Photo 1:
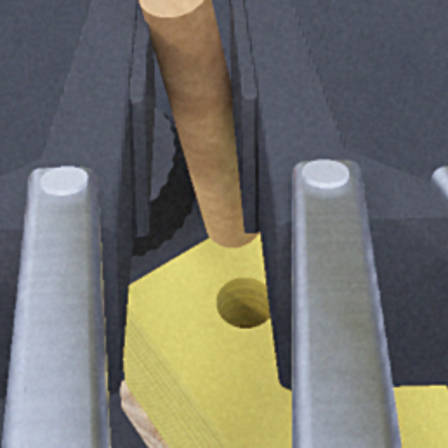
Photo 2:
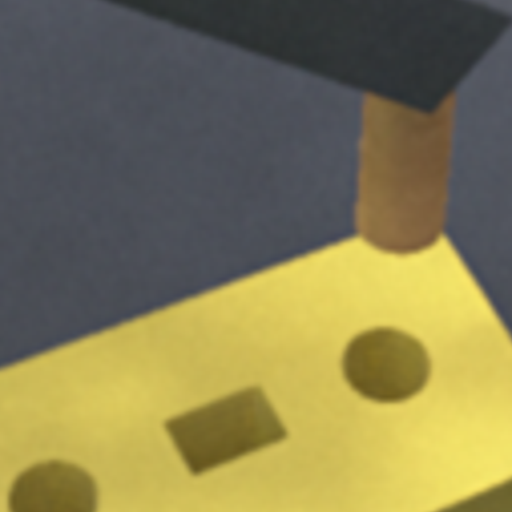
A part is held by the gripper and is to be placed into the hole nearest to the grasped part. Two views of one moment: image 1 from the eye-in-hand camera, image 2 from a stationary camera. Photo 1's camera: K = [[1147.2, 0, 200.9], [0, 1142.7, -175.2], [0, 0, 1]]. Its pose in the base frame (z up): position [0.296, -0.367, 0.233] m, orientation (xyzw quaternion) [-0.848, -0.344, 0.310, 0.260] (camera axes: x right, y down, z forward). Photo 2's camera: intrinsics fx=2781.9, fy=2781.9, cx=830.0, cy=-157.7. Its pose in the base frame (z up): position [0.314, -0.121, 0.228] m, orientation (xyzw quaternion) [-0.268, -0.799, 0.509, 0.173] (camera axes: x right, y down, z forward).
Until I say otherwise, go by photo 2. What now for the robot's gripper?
Tilt the part's back end 6.7° right and 8.5° towards the camera, pivoting on its tip. Move the part 2.2 mm right and 1.8 mm towards the camera. Then slide it straight in.
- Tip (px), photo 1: [234, 222]
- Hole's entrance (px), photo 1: [245, 302]
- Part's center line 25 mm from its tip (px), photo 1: [210, 130]
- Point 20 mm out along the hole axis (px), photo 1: [246, 228]
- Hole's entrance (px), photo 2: [386, 364]
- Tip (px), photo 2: [400, 224]
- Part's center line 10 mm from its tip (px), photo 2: [405, 158]
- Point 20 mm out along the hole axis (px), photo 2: [411, 264]
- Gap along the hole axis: 24.3 mm
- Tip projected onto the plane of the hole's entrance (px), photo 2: [371, 347]
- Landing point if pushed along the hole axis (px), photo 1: [234, 312]
